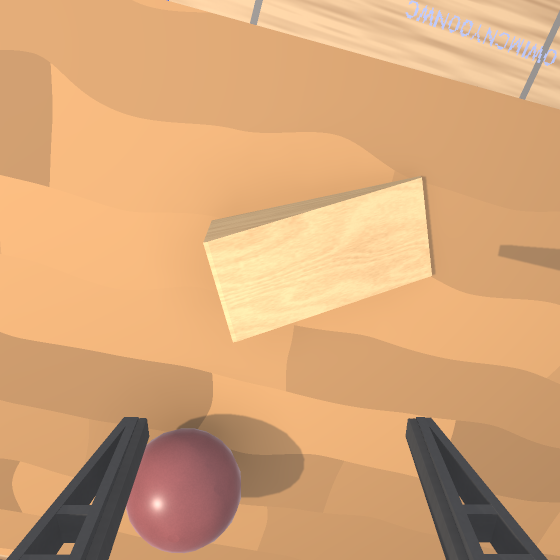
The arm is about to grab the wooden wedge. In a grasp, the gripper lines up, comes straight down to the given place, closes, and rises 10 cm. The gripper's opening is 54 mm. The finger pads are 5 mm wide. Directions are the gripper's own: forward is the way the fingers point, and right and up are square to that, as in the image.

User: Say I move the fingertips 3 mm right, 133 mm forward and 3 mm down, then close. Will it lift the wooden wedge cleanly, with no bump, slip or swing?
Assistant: No.
